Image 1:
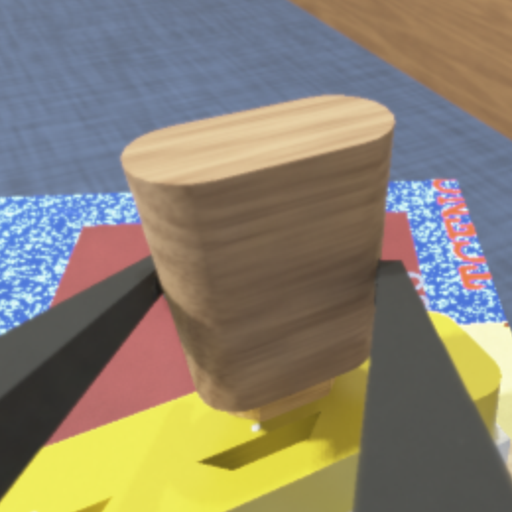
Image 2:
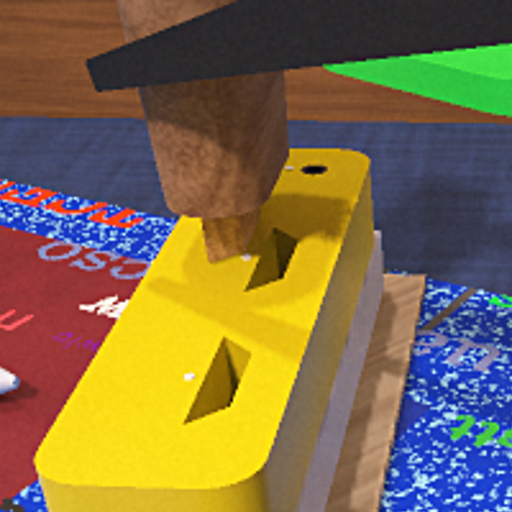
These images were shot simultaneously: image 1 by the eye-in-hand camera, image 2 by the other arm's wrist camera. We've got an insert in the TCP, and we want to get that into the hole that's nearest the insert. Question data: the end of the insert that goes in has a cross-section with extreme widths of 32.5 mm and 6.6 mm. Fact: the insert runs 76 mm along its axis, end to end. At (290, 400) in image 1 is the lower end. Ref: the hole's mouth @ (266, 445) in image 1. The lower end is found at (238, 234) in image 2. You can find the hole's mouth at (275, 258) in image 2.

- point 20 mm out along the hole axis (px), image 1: (258, 386)
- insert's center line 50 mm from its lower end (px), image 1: (275, 240)
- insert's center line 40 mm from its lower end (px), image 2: (211, 46)
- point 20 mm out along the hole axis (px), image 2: (265, 167)
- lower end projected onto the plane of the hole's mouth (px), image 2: (238, 236)
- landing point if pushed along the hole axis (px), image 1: (291, 401)

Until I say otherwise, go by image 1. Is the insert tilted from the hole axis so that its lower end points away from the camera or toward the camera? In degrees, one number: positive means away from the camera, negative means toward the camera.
-1

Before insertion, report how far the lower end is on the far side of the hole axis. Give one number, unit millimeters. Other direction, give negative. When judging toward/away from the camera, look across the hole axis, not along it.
+14

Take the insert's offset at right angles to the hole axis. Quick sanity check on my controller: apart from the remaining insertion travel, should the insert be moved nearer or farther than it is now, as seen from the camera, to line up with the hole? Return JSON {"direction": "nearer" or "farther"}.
{"direction": "nearer"}

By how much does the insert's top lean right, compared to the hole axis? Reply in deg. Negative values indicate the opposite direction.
0

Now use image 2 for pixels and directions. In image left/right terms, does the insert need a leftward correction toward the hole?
No

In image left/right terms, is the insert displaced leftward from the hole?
Yes
